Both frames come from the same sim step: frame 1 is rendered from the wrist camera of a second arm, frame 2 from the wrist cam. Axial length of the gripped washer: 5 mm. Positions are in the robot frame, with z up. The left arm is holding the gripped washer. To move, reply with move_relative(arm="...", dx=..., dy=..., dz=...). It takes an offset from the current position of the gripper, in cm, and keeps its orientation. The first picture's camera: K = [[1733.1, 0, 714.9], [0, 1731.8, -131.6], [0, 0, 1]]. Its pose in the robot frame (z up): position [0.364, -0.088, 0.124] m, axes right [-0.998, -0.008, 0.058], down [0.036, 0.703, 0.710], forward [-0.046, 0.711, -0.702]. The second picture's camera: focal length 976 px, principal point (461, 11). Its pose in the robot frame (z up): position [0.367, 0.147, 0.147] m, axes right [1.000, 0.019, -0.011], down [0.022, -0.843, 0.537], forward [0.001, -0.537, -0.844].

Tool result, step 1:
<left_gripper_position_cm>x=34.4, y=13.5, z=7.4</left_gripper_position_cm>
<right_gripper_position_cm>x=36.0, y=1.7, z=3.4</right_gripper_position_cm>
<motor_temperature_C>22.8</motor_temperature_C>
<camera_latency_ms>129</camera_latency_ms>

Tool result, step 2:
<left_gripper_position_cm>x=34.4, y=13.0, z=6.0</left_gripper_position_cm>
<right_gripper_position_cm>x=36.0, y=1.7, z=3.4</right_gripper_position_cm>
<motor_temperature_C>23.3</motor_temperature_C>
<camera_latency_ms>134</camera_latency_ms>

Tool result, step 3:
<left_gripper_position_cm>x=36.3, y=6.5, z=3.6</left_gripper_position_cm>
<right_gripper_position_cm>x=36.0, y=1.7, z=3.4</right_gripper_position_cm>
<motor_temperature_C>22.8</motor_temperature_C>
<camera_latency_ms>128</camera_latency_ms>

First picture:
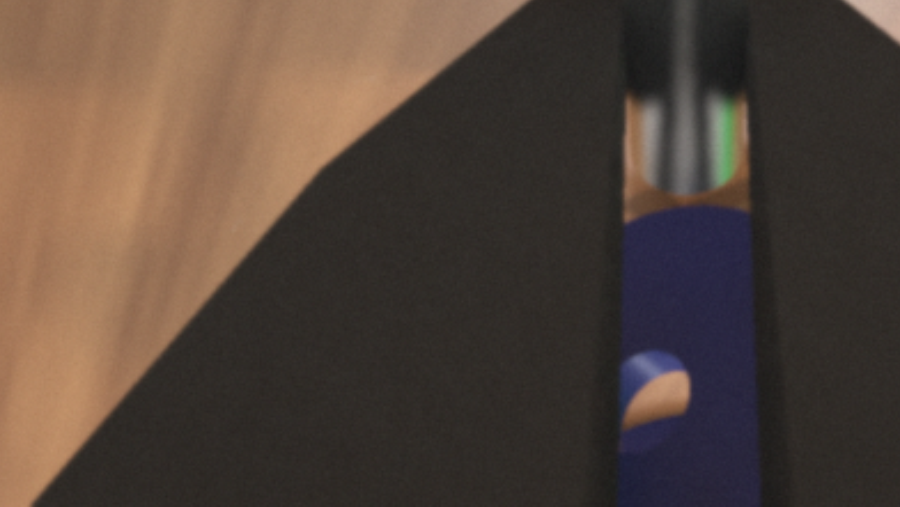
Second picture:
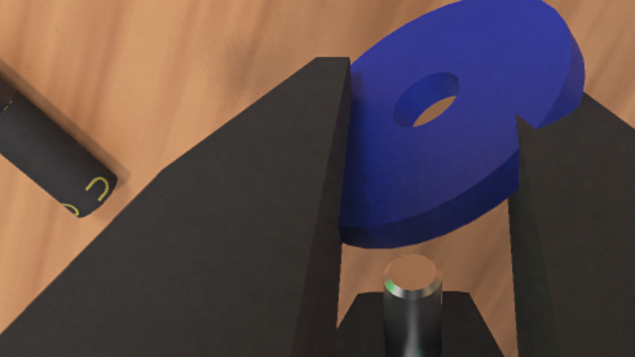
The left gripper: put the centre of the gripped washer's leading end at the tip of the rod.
move_relative(arm="left", dx=-0.5, dy=-3.3, dz=-0.4)
